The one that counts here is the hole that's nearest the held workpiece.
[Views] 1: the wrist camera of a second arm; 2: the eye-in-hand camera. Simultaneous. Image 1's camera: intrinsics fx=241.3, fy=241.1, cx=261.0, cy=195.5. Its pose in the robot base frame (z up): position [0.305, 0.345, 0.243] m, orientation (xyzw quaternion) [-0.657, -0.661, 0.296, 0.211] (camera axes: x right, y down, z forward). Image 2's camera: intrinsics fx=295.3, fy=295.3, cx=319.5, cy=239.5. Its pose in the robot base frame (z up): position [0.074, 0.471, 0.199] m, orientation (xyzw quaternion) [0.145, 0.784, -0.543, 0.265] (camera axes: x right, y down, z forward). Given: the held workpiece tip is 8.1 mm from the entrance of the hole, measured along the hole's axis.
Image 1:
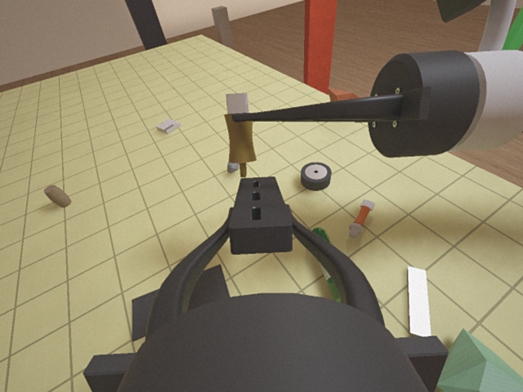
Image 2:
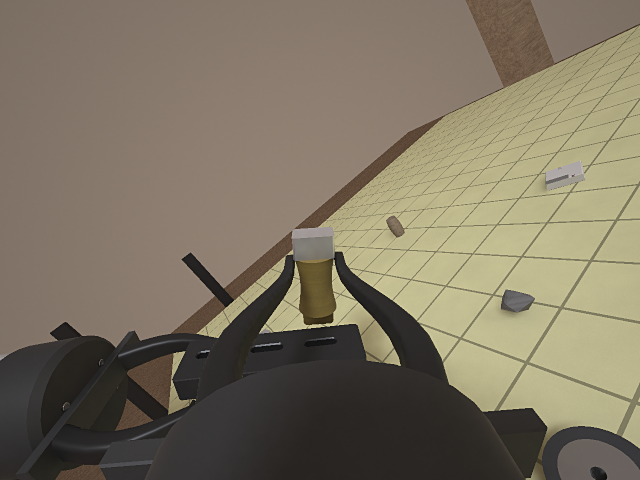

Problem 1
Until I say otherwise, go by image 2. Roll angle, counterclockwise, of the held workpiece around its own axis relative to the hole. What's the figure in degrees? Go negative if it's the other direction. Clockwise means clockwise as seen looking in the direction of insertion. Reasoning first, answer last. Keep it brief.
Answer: Across its tip, its midline runs from [304, 323] to [332, 321]
Matched to the hole, that would run from [304, 323] to [332, 320]
So it's rolled about 1° clockwise
Answer: -1
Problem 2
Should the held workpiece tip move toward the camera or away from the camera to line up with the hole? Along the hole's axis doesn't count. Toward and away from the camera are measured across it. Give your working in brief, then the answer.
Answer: Image 2: tip at [318, 322], hole at [320, 341]
Image 1: tip at [243, 175], hole at [255, 183]
Let g be the gap along the axis, d the offset away from image 2's camera, and s the offset to the right in image 2
s ≈ 0.2 mm
In image 2 it looks 12.7 mm out along the axis: 0.75 g + 0.67 d = 12.7
In image 1 it looks -10.0 mm across the axis (right is positive): -1.0 d + 0.01 s = -10.0
Solving: g = 8.0 mm, d = 10.0 mm
Answer: Toward
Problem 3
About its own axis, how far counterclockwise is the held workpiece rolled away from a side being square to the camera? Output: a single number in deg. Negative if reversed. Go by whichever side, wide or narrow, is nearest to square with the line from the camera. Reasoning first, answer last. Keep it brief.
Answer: Across its tip, its midline runs from [304, 323] to [332, 321]
Square to the camera, that would run from [304, 323] to [332, 321]
So it's rolled about 0°
Answer: 0
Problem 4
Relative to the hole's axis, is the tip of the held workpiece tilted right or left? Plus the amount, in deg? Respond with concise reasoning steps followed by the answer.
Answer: Tip at [318, 322]
50 mm back along its center line: [314, 254]
If it were straight, that would be at [312, 255]
The difference has a component of 2.1 px right
At about 1.64 px/mm, that's 2.1 / 1.64 = 1.3 mm
Its tail end leans asin(1.3 / 50) = 1° that way, so its tip points left
Answer: 1 degree left
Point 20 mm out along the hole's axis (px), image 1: [254, 161]
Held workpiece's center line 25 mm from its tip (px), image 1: [241, 146]
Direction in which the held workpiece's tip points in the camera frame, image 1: [0.06, 0.96, 0.27]
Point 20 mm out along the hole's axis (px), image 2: [318, 316]
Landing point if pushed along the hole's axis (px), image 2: [319, 331]
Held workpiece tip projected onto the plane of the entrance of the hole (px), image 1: [244, 184]
